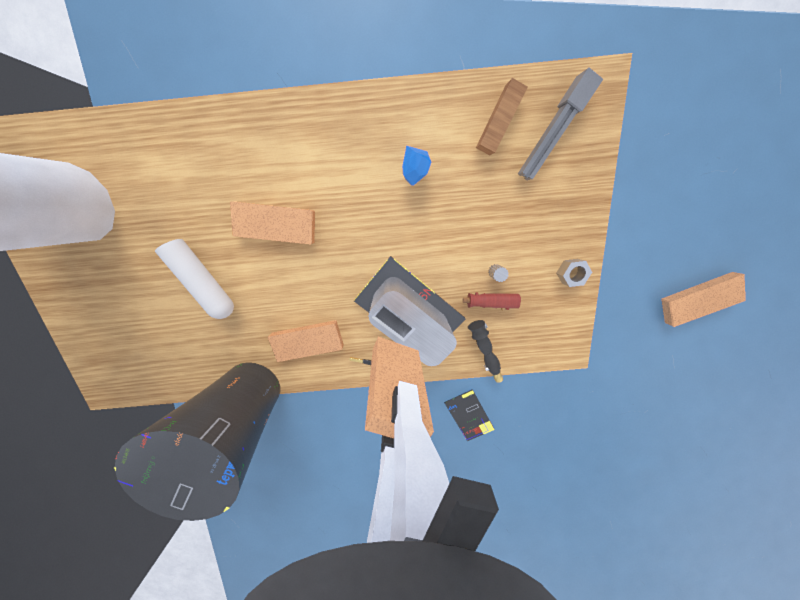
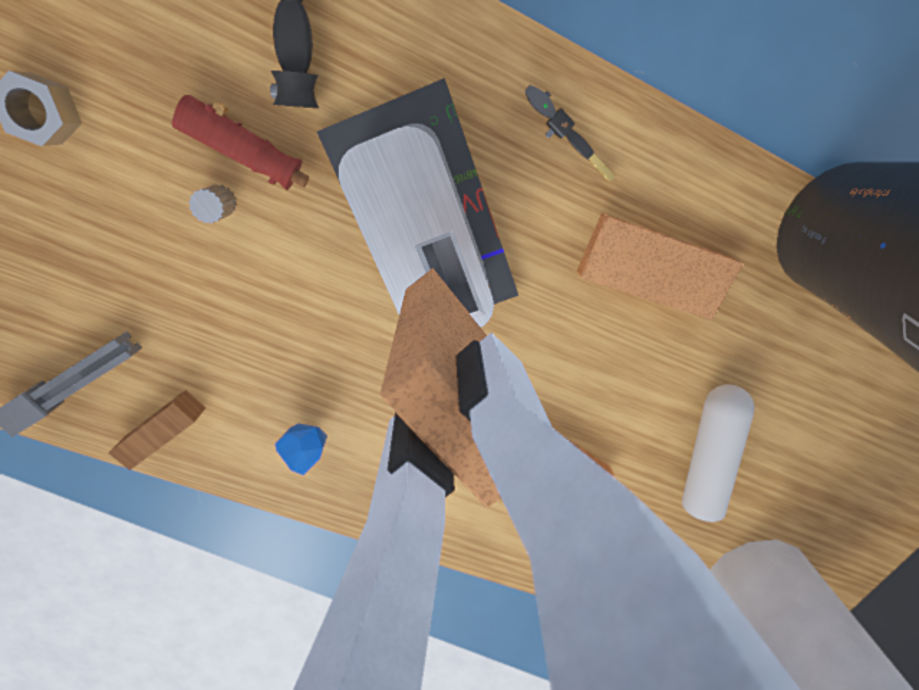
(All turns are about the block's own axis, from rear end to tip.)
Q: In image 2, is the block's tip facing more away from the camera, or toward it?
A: Away
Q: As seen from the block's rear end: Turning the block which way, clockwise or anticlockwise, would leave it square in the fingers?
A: Anticlockwise
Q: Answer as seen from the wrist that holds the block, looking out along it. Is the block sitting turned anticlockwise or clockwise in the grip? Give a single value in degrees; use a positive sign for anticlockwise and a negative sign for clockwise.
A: -6
